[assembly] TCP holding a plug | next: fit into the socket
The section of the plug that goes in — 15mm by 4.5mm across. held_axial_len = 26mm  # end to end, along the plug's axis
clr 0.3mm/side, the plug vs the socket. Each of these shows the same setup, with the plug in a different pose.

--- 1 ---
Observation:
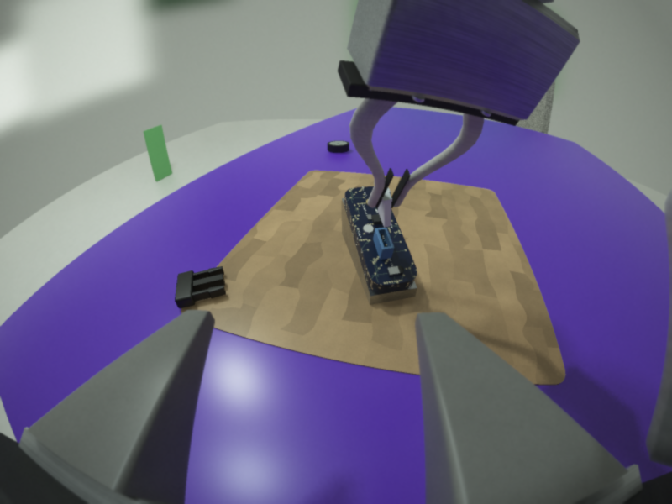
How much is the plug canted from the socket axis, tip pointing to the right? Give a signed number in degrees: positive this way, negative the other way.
8
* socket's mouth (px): (384, 237)
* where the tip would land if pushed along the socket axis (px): (381, 230)
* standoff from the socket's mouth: 12 mm

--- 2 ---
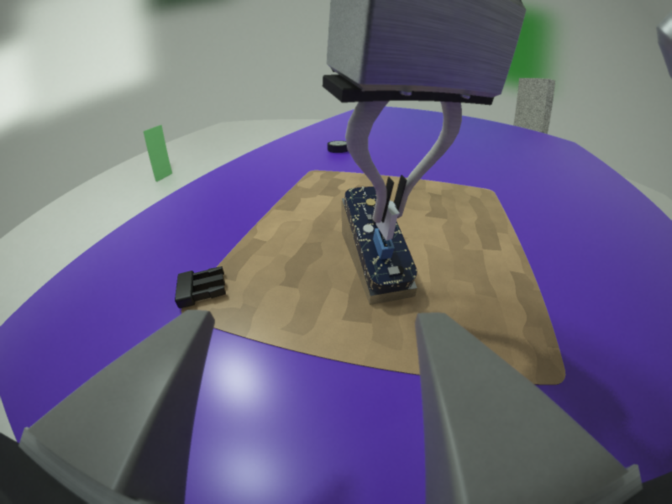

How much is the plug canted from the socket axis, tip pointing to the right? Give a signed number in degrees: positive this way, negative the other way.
2
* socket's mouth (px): (384, 237)
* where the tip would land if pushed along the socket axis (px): (382, 238)
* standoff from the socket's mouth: 7 mm

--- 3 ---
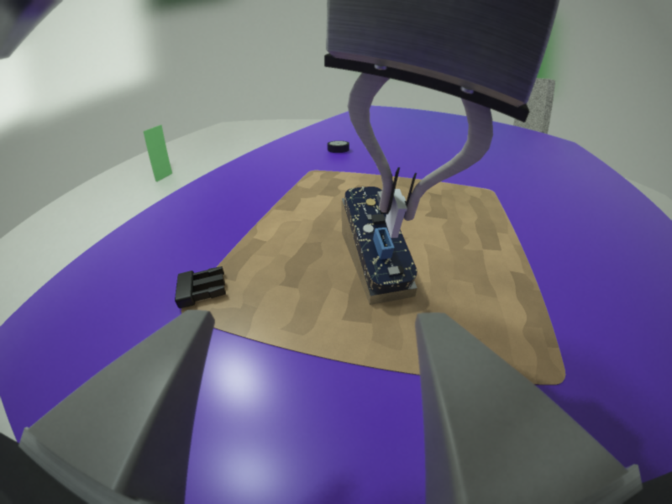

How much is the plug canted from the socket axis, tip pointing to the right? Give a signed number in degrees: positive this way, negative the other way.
0
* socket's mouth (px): (384, 237)
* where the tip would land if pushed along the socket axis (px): (387, 245)
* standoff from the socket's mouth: 16 mm

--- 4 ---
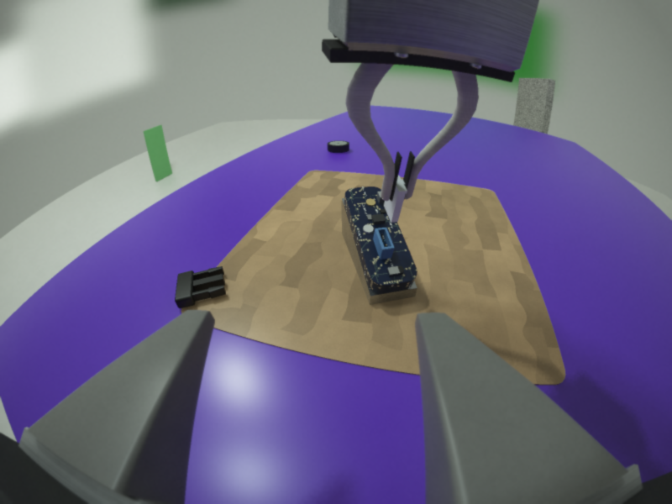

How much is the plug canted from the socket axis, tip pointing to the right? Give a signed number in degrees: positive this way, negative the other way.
0
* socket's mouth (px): (384, 237)
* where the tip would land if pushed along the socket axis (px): (384, 237)
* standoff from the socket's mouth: 23 mm

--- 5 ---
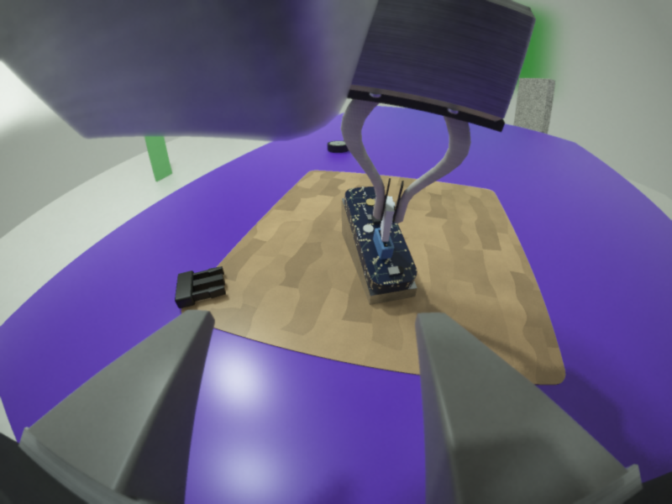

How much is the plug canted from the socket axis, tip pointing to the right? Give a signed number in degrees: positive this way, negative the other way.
3
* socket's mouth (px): (384, 237)
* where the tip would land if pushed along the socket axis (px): (383, 236)
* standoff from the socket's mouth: 2 mm

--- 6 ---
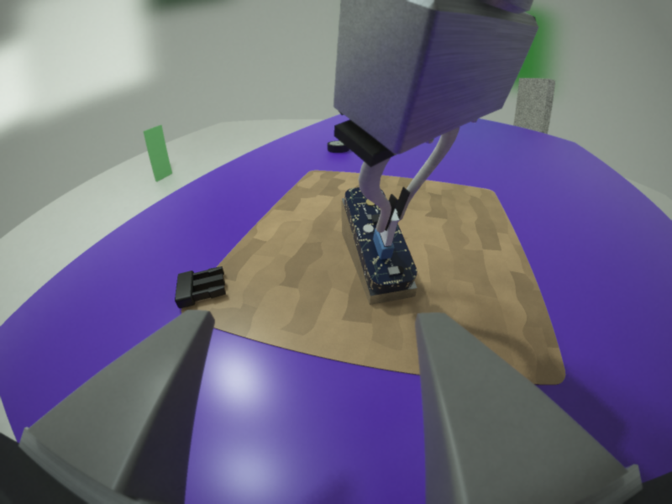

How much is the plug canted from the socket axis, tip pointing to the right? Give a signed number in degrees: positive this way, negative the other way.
0
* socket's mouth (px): (384, 237)
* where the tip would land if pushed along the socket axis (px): (384, 237)
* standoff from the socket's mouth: 0 mm
